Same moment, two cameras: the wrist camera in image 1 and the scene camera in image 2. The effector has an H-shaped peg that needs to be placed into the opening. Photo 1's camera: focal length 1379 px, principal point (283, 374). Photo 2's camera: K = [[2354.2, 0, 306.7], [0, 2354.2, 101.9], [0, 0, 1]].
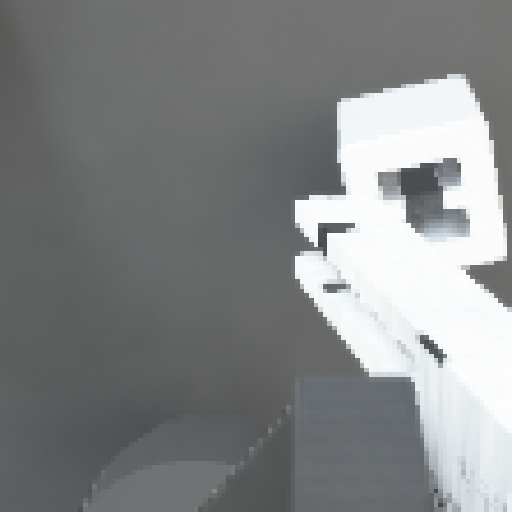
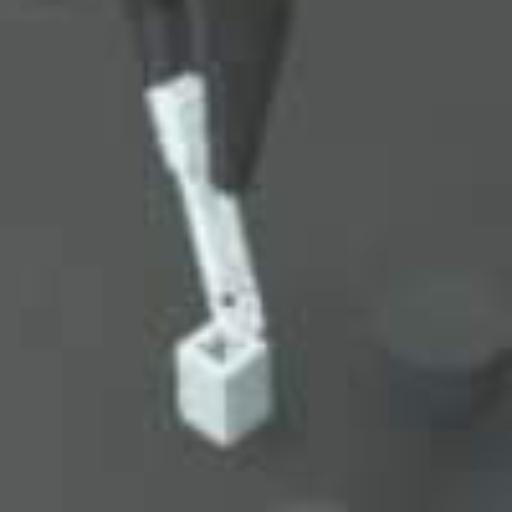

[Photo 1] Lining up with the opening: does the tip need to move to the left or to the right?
right

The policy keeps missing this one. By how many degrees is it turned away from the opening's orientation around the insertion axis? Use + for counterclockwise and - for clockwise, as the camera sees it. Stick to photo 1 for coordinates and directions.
-12°

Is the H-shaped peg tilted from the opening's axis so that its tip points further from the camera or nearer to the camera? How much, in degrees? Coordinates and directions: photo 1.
further, 1°

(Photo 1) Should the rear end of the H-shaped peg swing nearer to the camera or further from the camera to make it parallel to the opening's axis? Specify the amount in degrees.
further, 1°

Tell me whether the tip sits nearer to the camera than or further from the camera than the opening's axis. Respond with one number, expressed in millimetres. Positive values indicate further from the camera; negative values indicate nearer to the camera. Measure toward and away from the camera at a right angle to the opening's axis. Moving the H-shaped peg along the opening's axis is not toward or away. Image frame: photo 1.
-2.0

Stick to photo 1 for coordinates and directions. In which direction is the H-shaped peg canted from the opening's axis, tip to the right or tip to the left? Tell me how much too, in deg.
left, 14°

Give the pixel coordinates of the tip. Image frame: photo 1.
(334, 236)

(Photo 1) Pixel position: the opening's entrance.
(424, 204)

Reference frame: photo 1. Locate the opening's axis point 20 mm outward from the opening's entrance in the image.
(440, 268)

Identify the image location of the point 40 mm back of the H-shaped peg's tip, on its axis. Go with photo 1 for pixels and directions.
(474, 384)

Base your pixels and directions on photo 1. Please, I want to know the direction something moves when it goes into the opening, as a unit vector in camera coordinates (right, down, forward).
[0.02, -0.40, 0.92]

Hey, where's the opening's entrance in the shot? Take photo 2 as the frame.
(222, 346)

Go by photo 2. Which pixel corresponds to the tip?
(241, 330)

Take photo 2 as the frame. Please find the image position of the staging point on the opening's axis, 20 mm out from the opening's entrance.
(218, 279)

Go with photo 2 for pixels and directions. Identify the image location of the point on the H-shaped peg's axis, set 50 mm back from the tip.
(193, 134)

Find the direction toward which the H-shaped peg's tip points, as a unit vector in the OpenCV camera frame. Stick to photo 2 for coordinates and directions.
[0.19, 0.87, 0.45]

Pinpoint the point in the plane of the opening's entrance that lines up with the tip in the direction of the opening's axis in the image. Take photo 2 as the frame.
(243, 370)

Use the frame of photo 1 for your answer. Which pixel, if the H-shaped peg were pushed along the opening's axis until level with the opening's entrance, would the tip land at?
(333, 200)
